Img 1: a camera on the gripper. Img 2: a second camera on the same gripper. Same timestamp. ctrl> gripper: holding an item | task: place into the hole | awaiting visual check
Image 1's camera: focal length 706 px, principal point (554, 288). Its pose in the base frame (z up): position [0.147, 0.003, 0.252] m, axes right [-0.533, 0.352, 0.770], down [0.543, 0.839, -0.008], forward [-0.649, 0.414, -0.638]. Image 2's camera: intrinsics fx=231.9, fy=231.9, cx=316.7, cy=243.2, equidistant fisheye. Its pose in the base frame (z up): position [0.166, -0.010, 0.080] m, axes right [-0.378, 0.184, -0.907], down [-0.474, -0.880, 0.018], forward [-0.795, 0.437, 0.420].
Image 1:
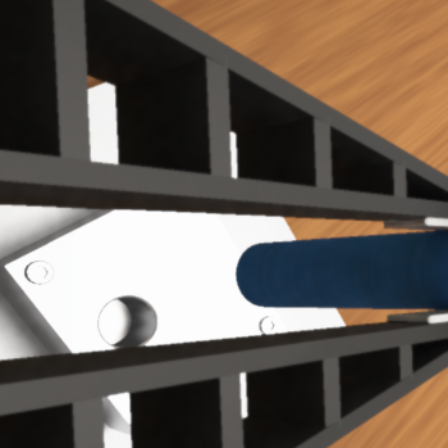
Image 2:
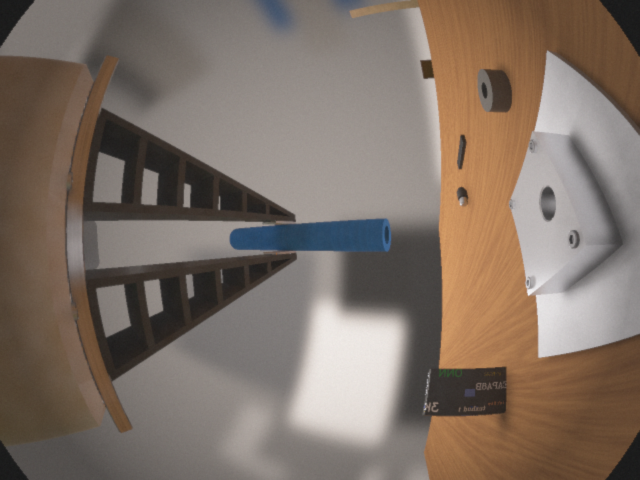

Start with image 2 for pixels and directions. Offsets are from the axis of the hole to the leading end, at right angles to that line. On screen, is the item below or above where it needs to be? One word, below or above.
below

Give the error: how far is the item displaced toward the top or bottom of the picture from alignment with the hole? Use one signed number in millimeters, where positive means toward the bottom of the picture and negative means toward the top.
+12.9 mm

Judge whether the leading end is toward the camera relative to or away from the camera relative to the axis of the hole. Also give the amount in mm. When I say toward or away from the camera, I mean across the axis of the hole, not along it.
0.4 mm away

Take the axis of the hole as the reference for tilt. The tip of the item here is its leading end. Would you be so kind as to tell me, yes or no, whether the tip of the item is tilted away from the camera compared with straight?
No
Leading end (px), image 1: (264, 275)
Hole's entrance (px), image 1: (128, 322)
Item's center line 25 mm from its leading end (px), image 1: (337, 273)
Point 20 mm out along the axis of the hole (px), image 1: (155, 324)
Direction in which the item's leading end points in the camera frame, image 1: [-0.85, 0.01, 0.53]
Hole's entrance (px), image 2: (547, 203)
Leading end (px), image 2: (386, 234)
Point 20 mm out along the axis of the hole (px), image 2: (513, 203)
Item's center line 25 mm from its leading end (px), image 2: (338, 236)
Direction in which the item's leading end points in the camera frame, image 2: [0.85, -0.01, -0.53]
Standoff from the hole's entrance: 80.9 mm
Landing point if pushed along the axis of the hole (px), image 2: (547, 231)
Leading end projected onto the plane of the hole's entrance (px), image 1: (130, 280)

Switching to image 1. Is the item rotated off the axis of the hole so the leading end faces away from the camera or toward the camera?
Toward

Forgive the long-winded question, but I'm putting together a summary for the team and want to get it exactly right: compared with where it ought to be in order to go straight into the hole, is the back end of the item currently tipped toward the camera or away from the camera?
Away
